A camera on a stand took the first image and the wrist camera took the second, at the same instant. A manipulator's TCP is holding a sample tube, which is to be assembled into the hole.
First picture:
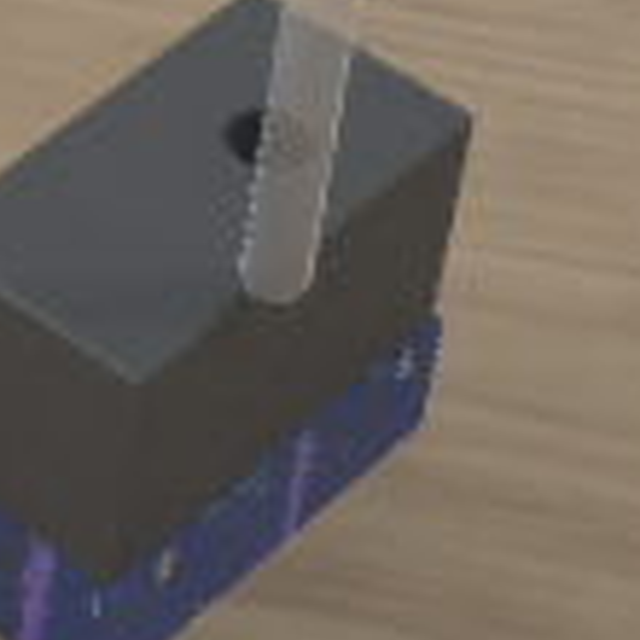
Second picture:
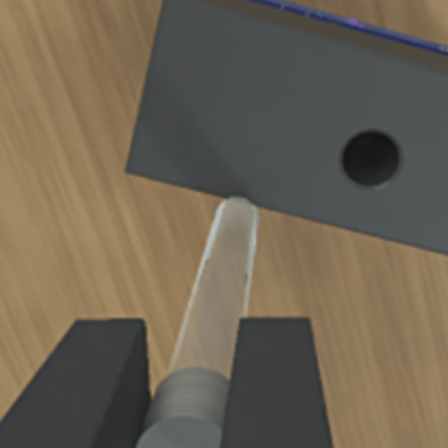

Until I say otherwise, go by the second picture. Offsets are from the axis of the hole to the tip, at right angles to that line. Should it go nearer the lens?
Yes

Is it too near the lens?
No

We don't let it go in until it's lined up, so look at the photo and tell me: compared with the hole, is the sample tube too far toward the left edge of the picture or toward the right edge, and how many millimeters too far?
Toward the left edge, 32 mm
